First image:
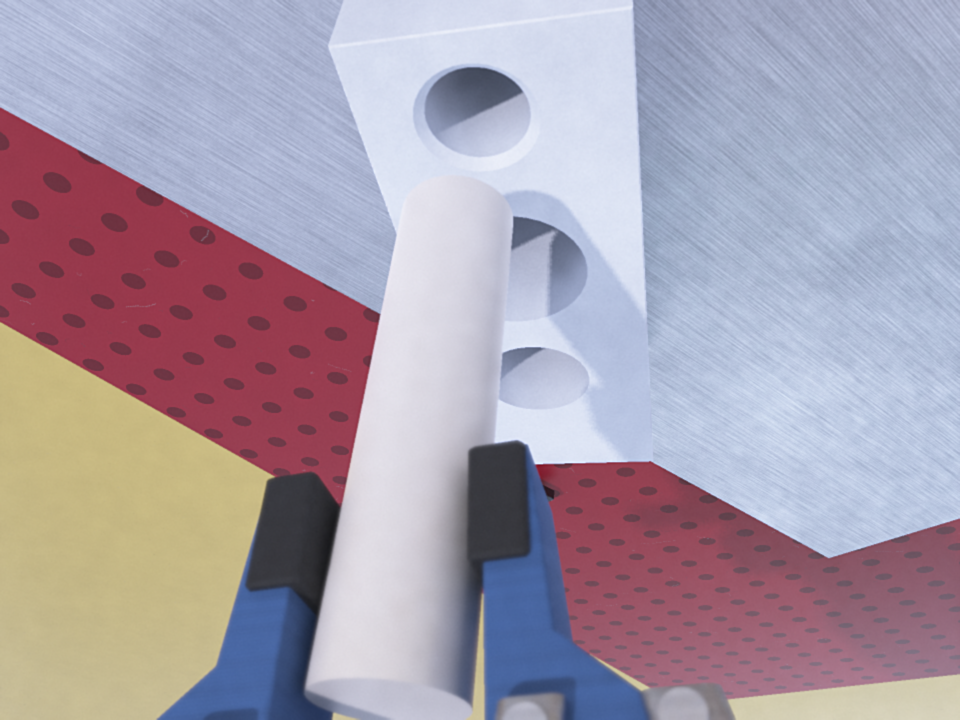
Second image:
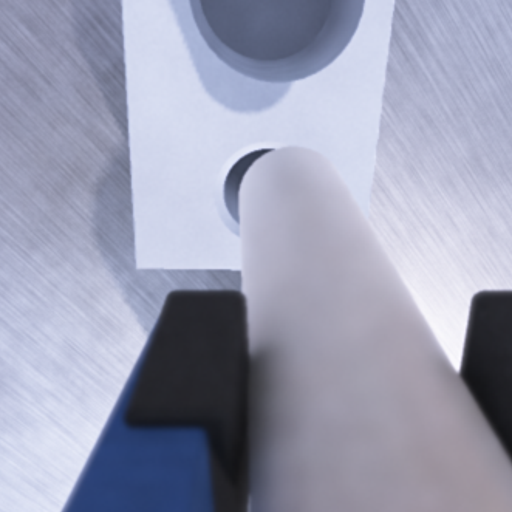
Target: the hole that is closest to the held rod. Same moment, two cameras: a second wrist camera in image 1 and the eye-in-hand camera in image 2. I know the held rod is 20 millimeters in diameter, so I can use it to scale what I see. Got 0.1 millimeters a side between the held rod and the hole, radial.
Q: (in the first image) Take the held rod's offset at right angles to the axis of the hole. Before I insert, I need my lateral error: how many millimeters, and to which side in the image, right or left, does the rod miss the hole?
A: 1.0 mm, left
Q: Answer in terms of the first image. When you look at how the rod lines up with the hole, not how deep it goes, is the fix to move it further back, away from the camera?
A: No
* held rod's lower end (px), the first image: [457, 218]
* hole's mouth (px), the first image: [476, 120]
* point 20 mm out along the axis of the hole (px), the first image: [466, 192]
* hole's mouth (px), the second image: [269, 195]
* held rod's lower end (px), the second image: [292, 198]
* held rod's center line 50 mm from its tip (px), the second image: [335, 347]
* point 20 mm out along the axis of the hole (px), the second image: [275, 229]
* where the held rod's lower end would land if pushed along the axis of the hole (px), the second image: [283, 169]
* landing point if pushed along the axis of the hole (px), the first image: [467, 148]
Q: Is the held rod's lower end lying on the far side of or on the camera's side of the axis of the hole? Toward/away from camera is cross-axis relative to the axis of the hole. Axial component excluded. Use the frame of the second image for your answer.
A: camera's side
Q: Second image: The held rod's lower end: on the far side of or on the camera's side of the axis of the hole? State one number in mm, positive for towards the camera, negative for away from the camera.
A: 5.1
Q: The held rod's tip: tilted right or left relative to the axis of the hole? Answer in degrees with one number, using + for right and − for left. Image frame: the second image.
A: 0.0
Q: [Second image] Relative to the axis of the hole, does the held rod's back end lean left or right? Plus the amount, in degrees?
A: 0.0°
